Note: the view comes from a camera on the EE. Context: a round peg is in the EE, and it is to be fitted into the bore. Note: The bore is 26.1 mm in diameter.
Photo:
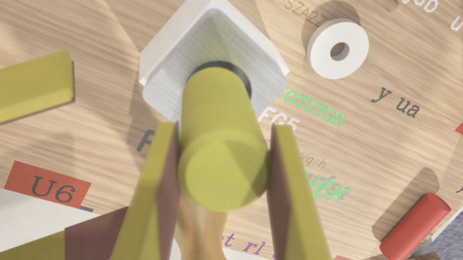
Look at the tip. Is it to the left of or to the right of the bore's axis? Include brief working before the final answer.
Tip at [214, 97], bore at [218, 93]
Gap along the axis ≈ 3.3 mm
Pushed straight in, it lands at [214, 93]
Its miss has a component of 3.8 px to the left
Scale that way ≈ 2.6 px/mm
Offset = 3.8 / 2.6 = 1.5 mm
Answer: left

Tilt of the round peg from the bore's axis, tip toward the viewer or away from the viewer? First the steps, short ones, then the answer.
If it were straight, the round peg would be seen about 22° from end-on
It's seen about 20° from end-on
Its tail end leans 22 - 20 = 2° toward the viewer, so its tip points away from the viewer
Answer: away

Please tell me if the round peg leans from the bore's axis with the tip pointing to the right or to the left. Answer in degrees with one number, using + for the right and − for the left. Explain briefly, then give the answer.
Tip at [214, 97]
50 mm back along its center line: [224, 159]
If it were straight, that would be at [215, 166]
The difference has a component of 8.6 px to the right
At about 3.71 px/mm, that's 8.6 / 3.71 = 2.3 mm
Its tail end leans asin(2.3 / 50) = 3° that way, so its tip points to the left
Answer: -3
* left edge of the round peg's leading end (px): [187, 98]
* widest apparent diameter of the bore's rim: 68 px
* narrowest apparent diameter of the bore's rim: 63 px
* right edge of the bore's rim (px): [251, 92]
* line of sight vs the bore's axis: 22 deg
